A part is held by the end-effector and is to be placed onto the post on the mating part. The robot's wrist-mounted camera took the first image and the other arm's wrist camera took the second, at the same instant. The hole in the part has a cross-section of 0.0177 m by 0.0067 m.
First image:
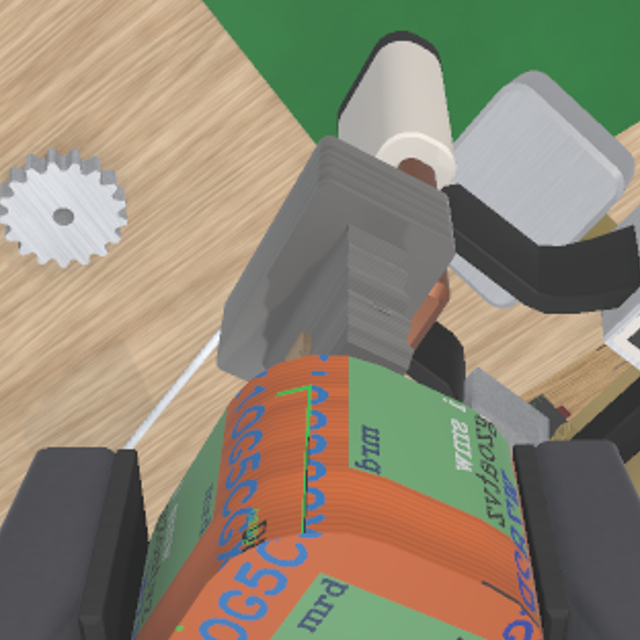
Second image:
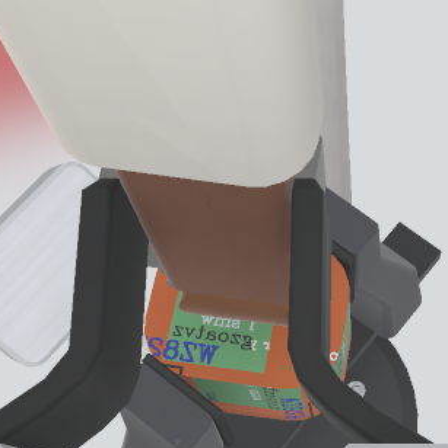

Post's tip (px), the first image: (404, 334)
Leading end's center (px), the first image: (333, 254)
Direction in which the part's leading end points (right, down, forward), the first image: [0.01, -0.59, 0.81]
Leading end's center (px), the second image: (207, 176)
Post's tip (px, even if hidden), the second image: (239, 279)
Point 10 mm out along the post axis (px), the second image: (248, 306)
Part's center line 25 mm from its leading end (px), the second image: (230, 249)
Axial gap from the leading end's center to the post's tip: 0.28 cm
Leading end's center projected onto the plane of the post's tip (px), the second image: (204, 166)
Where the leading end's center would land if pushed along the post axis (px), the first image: (333, 243)
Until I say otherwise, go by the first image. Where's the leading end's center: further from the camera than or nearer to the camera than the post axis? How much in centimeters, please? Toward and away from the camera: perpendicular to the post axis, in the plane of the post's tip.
1.46 cm nearer
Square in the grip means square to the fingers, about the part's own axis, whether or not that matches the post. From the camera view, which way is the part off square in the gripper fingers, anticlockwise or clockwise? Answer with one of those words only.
clockwise
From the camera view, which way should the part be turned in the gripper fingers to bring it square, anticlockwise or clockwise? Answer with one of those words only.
anticlockwise
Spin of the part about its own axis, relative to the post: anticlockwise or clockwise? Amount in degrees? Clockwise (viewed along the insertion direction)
0°
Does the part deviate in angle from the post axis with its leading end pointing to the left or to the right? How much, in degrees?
0°
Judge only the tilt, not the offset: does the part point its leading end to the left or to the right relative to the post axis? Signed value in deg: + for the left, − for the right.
0
